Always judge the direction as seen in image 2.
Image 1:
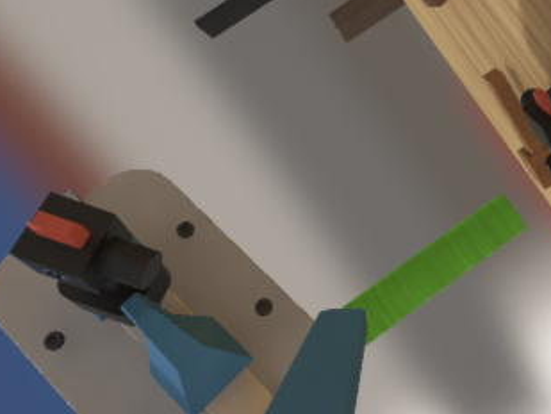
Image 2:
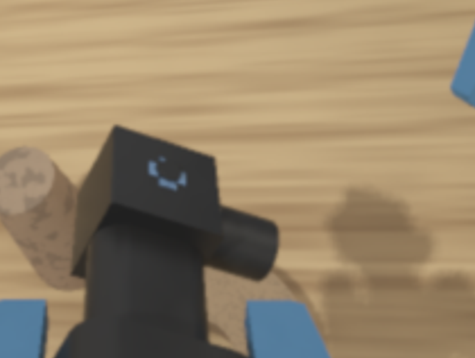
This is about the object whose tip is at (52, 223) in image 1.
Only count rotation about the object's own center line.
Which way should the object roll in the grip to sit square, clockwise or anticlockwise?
anticlockwise

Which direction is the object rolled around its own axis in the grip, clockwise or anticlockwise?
clockwise
